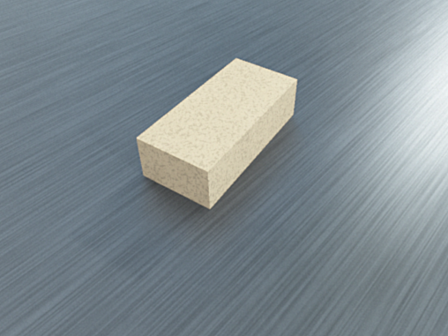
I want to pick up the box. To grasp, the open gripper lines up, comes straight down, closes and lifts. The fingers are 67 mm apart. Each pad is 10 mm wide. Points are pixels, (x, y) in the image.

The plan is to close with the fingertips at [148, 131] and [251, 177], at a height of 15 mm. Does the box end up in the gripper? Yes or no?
Yes
